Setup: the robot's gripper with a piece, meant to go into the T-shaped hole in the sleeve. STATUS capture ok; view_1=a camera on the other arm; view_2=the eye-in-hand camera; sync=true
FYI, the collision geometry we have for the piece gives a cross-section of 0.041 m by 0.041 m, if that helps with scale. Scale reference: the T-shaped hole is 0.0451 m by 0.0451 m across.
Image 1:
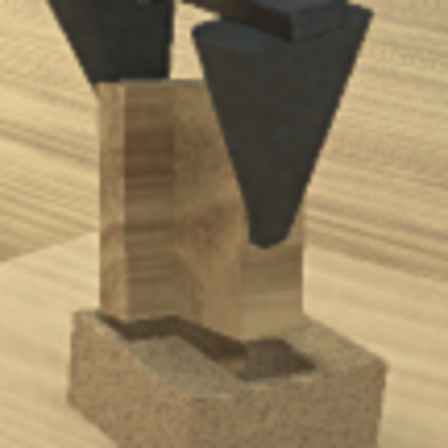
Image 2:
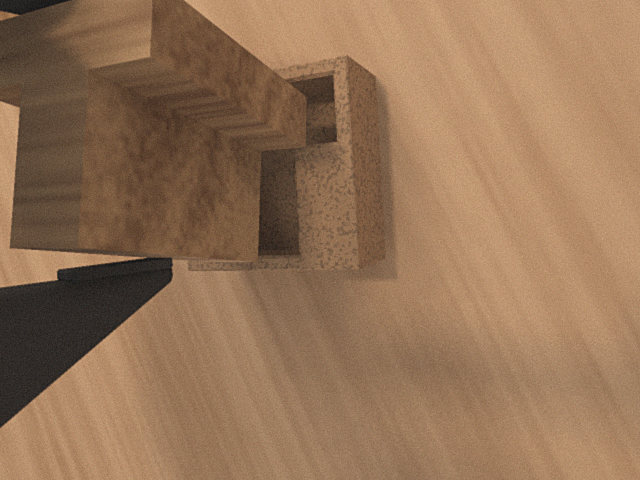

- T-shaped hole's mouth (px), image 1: (228, 336)
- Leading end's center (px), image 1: (222, 317)
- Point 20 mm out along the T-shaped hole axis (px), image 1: (236, 257)
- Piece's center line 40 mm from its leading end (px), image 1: (221, 145)
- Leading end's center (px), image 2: (233, 183)
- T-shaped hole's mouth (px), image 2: (259, 172)
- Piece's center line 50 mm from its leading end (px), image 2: (69, 129)
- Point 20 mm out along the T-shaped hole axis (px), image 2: (216, 169)
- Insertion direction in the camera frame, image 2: [0.40, -0.08, 0.91]
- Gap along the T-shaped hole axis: 6.6 mm
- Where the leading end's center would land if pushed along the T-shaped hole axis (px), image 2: (247, 184)
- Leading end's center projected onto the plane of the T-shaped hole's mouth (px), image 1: (219, 343)
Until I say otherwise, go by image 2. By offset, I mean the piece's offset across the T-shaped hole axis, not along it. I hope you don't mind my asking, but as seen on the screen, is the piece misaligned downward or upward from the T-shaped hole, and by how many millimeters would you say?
Downward, 3.3 mm
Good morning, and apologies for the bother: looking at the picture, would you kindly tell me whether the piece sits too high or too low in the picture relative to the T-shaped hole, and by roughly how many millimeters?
Too low, by 3.3 mm
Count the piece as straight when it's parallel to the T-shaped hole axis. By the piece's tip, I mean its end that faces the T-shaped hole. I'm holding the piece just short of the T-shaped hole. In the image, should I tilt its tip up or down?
Up
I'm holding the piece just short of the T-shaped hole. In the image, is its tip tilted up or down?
Down
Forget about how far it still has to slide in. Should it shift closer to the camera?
Yes
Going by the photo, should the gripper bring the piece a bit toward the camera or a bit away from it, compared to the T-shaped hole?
A bit toward the camera, 3.7 mm.
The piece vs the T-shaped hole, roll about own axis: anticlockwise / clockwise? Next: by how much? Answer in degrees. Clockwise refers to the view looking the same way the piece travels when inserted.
Clockwise, 1°
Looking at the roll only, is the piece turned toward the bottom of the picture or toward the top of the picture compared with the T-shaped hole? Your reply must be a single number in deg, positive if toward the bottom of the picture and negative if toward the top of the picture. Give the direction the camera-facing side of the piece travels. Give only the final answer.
1
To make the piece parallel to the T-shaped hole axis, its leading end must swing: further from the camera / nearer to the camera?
Further
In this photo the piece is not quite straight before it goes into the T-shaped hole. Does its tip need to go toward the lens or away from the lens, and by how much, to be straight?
Away from the lens, 2°
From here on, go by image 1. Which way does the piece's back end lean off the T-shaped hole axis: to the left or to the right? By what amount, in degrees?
Left, 6°
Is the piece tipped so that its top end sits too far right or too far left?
left
